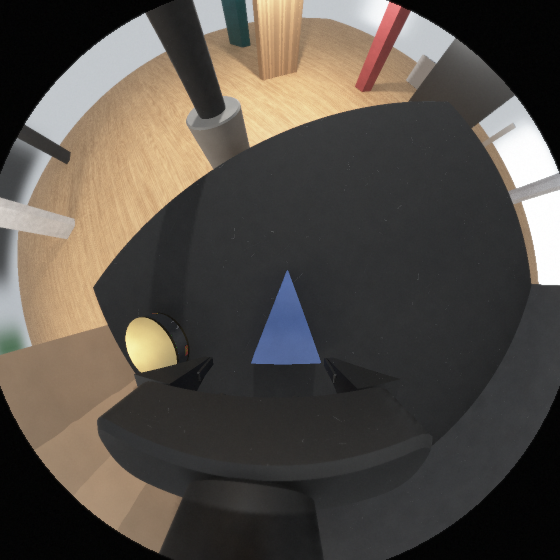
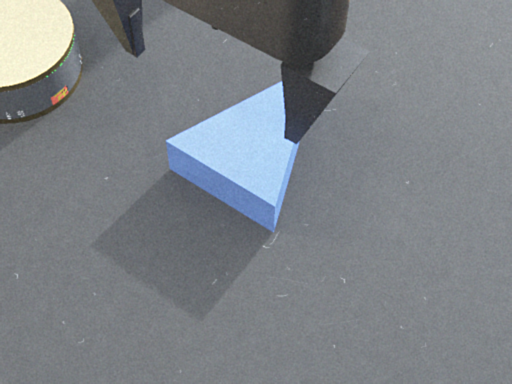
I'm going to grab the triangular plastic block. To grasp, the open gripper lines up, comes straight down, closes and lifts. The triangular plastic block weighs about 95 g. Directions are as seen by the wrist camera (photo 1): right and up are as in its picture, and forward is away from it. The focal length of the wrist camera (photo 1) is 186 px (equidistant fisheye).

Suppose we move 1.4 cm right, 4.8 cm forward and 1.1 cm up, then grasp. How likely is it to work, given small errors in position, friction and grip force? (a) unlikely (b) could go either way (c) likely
c

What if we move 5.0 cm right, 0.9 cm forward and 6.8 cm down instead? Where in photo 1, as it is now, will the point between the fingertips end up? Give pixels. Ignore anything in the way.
(318, 414)

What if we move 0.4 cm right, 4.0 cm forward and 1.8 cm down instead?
(274, 362)

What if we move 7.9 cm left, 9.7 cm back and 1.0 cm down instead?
(115, 427)

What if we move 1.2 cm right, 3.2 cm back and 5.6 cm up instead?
(281, 302)

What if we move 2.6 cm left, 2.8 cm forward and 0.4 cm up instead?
(243, 346)

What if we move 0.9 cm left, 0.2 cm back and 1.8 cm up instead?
(256, 345)
